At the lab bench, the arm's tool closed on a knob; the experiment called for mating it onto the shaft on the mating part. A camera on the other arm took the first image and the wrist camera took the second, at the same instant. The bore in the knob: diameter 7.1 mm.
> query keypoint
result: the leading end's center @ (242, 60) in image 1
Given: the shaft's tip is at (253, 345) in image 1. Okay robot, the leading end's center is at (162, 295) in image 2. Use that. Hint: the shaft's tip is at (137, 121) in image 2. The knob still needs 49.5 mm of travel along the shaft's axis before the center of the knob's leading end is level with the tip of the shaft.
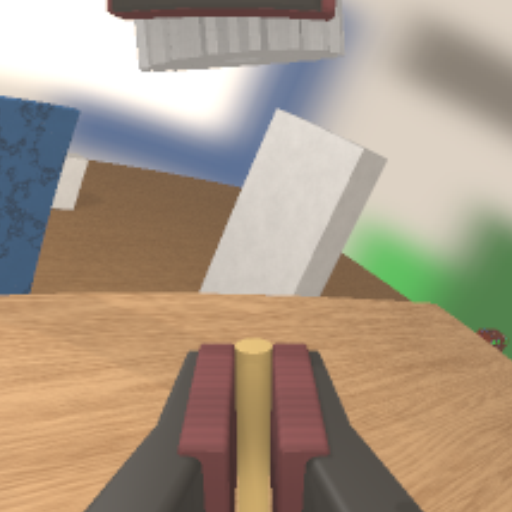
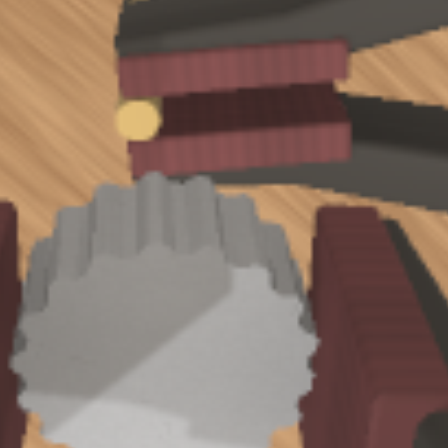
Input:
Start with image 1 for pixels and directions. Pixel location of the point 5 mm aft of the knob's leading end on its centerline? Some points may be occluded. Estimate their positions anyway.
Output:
(239, 29)
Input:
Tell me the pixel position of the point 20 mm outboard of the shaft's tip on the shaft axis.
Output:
(253, 237)
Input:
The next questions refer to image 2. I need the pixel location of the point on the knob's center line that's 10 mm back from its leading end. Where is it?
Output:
(165, 351)
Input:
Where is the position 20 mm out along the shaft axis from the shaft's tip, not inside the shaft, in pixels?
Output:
(135, 174)
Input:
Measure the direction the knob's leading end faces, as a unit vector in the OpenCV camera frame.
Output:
[-0.03, -0.60, 0.80]
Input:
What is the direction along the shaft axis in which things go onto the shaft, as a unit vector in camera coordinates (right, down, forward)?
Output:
[-0.01, -0.54, 0.84]
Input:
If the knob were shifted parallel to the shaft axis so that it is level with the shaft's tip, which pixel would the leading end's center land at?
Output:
(160, 129)
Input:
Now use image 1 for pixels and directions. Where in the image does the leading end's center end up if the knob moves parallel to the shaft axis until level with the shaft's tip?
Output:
(243, 353)
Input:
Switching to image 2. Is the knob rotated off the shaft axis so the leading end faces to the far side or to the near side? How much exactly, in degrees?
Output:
4° to the near side
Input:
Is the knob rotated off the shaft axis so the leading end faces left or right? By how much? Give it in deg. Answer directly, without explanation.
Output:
1° left
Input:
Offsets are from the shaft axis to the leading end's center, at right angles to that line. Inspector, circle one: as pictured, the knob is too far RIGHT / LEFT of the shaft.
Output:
Right
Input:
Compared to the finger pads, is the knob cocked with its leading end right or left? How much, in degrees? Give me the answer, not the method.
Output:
2° left
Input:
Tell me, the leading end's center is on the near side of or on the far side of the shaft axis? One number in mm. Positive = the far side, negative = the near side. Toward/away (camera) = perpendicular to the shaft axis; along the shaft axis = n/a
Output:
1.3
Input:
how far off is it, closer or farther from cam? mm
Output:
farther, 1.3 mm
